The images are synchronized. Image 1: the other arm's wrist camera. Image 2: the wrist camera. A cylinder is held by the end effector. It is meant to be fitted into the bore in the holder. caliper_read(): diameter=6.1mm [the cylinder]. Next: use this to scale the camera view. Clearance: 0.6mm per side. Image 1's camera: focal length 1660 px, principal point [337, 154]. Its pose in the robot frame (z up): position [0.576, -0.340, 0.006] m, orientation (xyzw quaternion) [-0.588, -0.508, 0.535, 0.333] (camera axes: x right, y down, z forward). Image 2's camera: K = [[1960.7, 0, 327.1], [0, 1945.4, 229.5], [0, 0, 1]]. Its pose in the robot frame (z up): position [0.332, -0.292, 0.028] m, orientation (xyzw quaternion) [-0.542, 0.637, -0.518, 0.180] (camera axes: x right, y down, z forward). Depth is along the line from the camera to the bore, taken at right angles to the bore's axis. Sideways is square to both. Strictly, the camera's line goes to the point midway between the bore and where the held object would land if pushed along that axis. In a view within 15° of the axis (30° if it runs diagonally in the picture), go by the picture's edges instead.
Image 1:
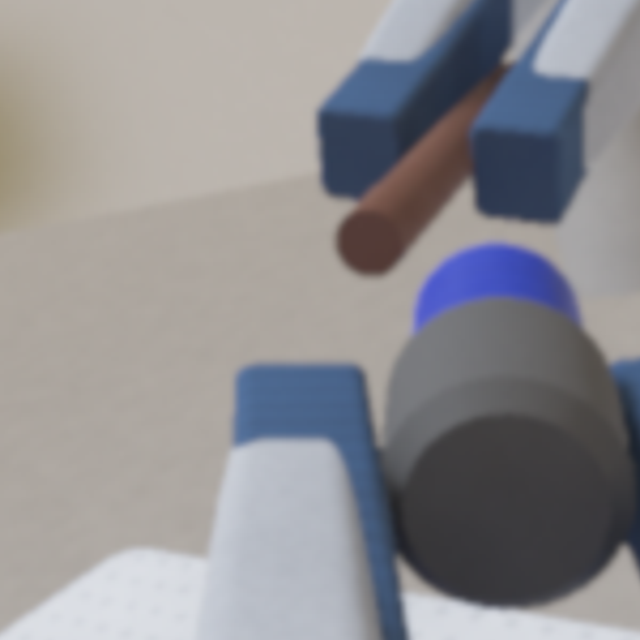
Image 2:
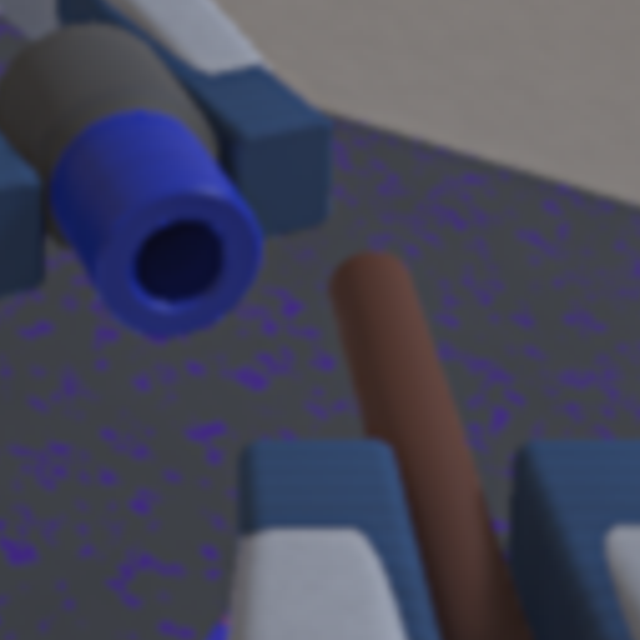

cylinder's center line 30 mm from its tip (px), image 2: [447, 548]
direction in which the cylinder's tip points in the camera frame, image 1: [-0.30, 0.26, -0.92]
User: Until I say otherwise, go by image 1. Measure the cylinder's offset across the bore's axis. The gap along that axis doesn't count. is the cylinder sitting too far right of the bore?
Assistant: no
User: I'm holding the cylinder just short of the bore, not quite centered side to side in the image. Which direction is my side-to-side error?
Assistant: Leftward.
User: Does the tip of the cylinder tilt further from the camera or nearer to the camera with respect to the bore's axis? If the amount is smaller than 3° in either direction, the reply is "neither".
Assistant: neither
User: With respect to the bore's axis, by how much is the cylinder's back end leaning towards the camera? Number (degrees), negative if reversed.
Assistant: 0
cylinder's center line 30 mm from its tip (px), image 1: [452, 152]
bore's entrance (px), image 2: [181, 265]
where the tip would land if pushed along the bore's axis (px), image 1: [360, 289]
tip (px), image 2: [369, 287]
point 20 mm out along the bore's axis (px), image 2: [271, 406]
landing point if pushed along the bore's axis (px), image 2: [315, 219]
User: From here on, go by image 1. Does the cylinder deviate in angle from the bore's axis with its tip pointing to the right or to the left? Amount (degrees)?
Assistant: left, 13°
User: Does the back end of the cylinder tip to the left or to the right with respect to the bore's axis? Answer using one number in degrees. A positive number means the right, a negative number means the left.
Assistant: 13
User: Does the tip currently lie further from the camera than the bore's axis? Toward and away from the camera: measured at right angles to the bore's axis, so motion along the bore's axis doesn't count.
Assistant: no
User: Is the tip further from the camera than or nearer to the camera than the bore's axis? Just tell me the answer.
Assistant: nearer
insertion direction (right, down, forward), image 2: [-0.36, -0.46, 0.81]
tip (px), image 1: [368, 244]
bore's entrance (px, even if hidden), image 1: [497, 320]
